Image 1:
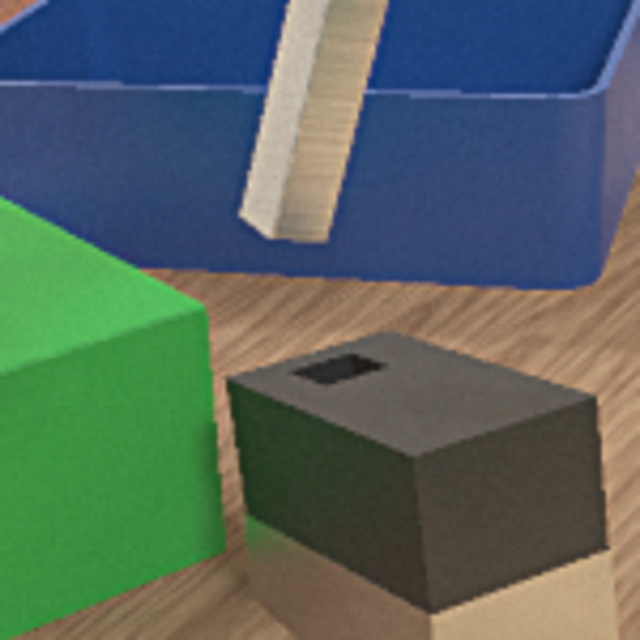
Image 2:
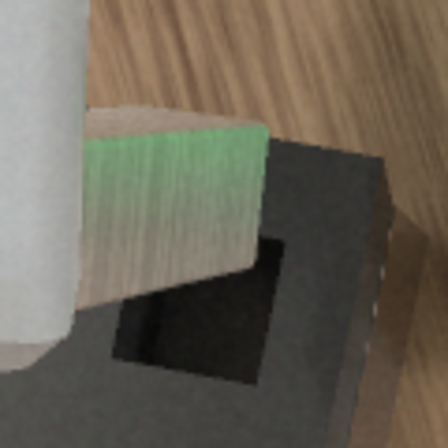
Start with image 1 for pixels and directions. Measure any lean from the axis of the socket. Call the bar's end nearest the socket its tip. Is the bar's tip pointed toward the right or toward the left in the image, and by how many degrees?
Toward the left, 21°

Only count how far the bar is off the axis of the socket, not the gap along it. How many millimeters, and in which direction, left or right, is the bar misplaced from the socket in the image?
5.4 mm, left

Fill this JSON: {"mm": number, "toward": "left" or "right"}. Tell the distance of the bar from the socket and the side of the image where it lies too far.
{"mm": 5.4, "toward": "left"}

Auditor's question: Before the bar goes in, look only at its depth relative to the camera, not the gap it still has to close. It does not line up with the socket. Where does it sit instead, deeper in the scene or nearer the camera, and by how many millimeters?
Nearer the camera, 1.0 mm

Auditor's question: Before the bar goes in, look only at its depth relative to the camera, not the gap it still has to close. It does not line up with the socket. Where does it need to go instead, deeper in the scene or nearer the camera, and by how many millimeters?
Deeper in the scene, 1.0 mm

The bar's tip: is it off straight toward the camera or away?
Away, by 5°.

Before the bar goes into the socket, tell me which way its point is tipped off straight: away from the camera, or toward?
Away
